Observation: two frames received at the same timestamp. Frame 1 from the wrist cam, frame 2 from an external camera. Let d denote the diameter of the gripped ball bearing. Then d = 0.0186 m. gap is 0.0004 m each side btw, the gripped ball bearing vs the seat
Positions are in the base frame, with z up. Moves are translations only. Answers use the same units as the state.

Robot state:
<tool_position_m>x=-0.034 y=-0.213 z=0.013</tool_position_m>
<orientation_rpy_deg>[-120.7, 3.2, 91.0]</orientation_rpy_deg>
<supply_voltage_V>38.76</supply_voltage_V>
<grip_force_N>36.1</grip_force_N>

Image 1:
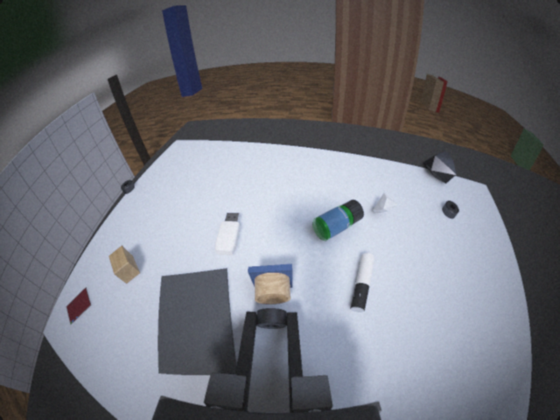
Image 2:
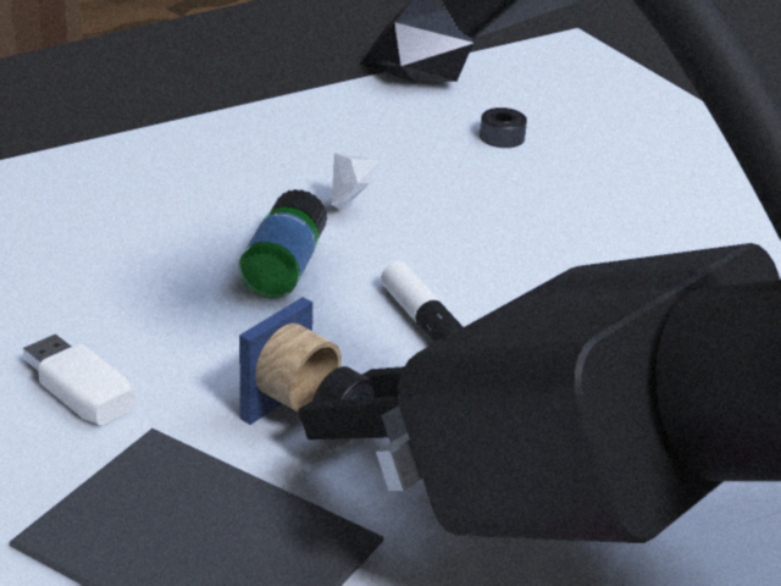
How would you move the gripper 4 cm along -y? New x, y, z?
x=-0.034 y=-0.253 z=0.013
